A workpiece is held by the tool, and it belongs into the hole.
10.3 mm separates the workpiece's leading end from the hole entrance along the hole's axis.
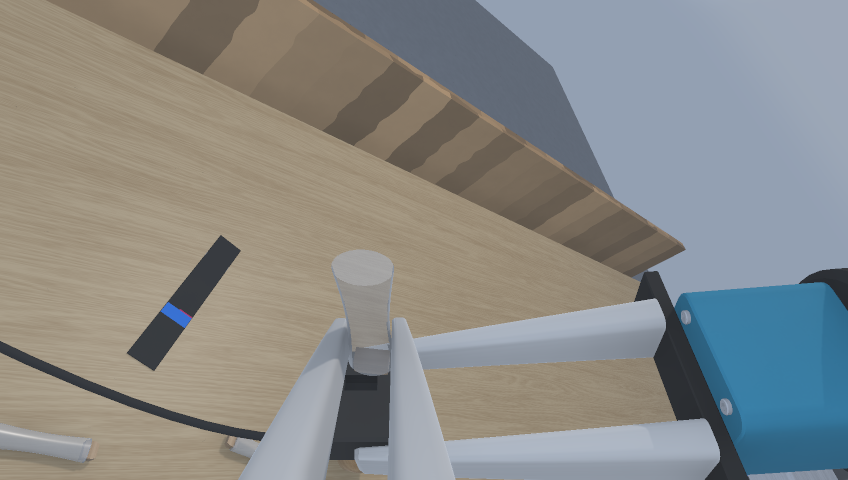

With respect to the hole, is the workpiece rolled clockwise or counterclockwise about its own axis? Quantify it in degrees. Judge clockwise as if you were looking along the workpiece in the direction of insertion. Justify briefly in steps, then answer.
Across its tip, its midline runs from (359, 365) to (385, 368)
Matched to the hole, that would run from (359, 367) to (385, 367)
So it's rolled about 7° clockwise
=> 7° clockwise
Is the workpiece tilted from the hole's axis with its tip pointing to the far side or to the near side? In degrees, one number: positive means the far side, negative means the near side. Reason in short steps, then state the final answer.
If it were straight, the workpiece would be seen about 30° from end-on
It's seen about 23° from end-on
Its back end leans 30 - 23 = 7° to the near side, so its tip points to the far side
=> 7
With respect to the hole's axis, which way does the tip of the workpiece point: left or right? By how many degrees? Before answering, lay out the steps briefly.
Tip at (372, 367)
50 mm back along its center line: (365, 292)
If it were straight, that would be at (374, 273)
The difference has a component of 9.4 px left
At about 3.72 px/mm, that's 9.4 / 3.72 = 2.5 mm
Its back end leans asin(2.5 / 50) = 3° that way, so its tip points right
=> 3° right
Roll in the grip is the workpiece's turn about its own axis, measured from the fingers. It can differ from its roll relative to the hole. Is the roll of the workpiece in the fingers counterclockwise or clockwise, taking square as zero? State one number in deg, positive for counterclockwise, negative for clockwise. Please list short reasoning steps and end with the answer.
Across its tip, its midline runs from (359, 365) to (385, 368)
Square in the fingers, that would run from (359, 367) to (385, 367)
So it's rolled about 7° clockwise
=> -7
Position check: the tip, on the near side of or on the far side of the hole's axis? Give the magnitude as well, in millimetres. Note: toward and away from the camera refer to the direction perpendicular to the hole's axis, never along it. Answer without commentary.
0.0 mm
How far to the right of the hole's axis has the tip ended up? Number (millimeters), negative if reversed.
4.0
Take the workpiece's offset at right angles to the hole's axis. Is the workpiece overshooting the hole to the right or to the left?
right
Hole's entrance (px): (361, 382)
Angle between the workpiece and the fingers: 49°
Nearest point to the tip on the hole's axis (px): (360, 367)
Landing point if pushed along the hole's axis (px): (372, 382)
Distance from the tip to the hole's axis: 4.0 mm
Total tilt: 8°
